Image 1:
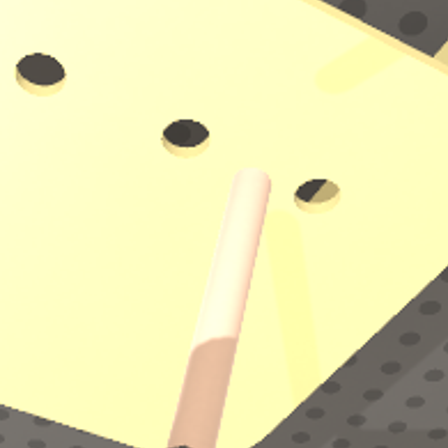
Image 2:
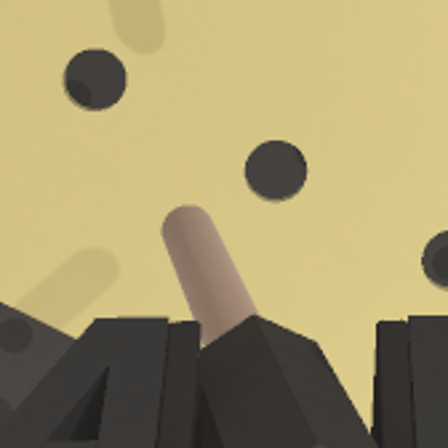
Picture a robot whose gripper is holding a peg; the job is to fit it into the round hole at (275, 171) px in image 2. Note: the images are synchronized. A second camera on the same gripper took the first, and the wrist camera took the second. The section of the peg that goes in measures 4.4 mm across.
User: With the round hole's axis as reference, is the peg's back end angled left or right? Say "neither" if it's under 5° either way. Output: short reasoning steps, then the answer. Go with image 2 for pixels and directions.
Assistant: Tip at x=186, y=228
50 mm back along its center line: x=276, y=429
If it were straight, that would be at x=135, y=388
The difference has a component of 139.7 px right
At about 16.92 px/mm, that's 139.7 / 16.92 = 8.3 mm
Its back end leans asin(8.3 / 50) = 10° that way, so its tip points left
Answer: Right
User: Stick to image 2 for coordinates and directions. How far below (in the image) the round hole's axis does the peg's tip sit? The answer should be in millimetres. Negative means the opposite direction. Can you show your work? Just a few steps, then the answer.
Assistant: Tip at x=186, y=228, round hole at x=275, y=171
Gap along the axis ≈ 10.6 mm
Pushed straight in, it lands at x=193, y=207
Its miss has a component of 34.1 px down in the image
Scale that way ≈ 10.75 px/mm
Offset = 34.1 / 10.75 = 3.2 mm
Answer: 3.2
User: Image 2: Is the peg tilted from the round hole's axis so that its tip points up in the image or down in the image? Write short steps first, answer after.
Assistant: Tip at x=186, y=228
50 mm back along its center line: x=276, y=429
If it were straight, that would be at x=135, y=388
The difference has a component of 49.4 px down in the image
At about 16.54 px/mm, that's 49.4 / 16.54 = 3.0 mm
Its back end leans asin(3.0 / 50) = 3° that way, so its tip points up in the image
Answer: Up
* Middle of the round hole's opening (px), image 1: x=185, y=138
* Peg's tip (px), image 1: x=252, y=181
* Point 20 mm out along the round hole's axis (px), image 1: x=182, y=263
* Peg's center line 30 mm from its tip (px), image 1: x=206, y=382
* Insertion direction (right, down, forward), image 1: [0.03, -0.83, 0.56]
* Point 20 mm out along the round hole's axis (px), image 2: x=272, y=210
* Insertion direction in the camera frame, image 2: [-0.12, -0.01, 0.99]
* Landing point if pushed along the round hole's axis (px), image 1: x=251, y=118
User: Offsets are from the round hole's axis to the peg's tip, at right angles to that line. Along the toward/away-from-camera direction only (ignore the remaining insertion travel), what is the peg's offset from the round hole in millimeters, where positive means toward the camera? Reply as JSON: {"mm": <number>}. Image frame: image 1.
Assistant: {"mm": 2.9}
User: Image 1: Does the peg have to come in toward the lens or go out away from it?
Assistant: out
